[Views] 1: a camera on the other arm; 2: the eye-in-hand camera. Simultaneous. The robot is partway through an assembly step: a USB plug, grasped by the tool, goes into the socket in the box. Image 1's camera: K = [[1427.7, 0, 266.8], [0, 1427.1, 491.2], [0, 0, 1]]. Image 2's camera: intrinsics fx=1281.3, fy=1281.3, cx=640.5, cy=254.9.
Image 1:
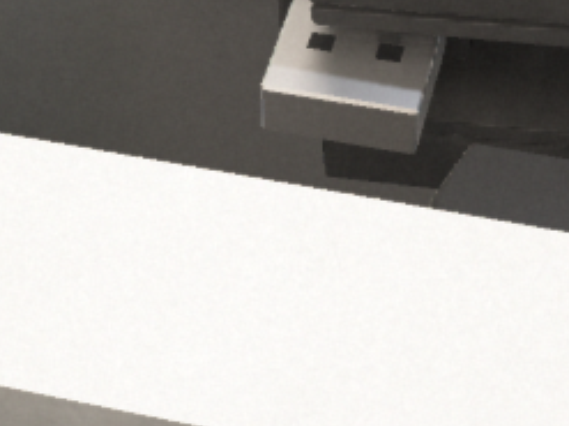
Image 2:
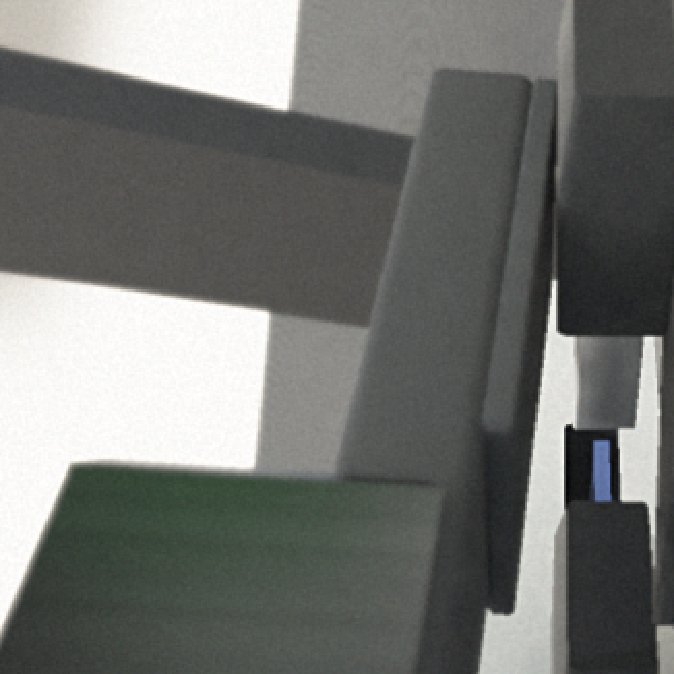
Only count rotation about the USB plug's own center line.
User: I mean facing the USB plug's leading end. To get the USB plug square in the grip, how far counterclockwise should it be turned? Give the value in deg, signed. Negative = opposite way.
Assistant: 5
